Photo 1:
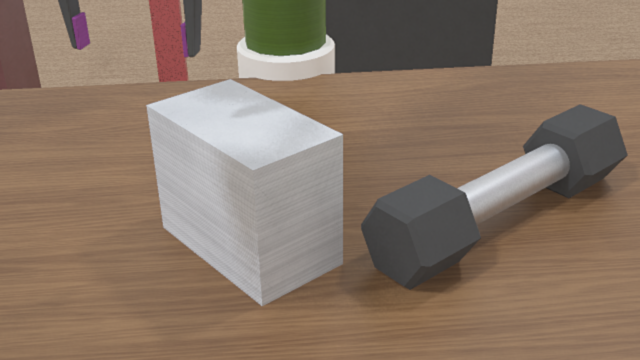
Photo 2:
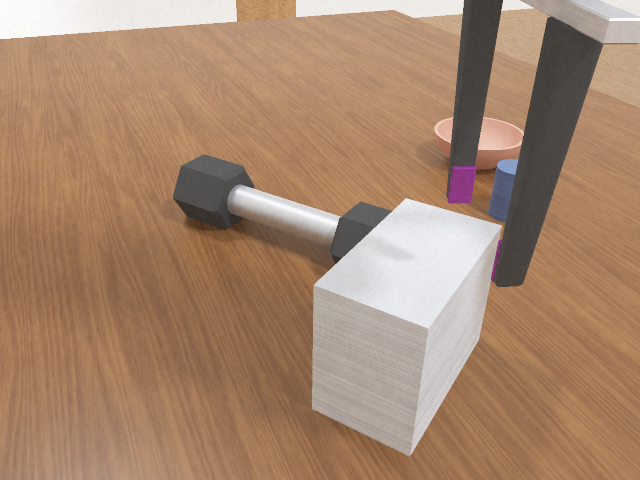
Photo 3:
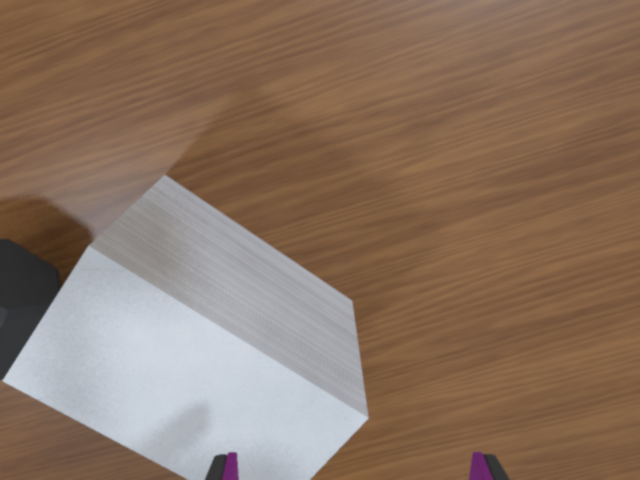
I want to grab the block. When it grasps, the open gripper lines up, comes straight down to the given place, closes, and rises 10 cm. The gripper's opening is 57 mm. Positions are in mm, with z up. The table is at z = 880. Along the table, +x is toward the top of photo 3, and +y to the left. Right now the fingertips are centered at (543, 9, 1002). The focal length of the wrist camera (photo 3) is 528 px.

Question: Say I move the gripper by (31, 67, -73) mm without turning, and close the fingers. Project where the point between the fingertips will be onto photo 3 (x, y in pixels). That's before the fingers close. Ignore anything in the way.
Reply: (151, 240)

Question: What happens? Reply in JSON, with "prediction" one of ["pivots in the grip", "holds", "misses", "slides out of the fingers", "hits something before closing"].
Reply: {"prediction": "slides out of the fingers"}

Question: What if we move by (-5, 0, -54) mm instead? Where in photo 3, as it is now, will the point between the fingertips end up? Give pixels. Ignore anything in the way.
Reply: (342, 359)

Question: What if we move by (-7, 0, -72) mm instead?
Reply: (340, 336)

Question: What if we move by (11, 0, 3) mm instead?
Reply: (356, 440)

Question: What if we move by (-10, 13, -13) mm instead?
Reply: (301, 457)
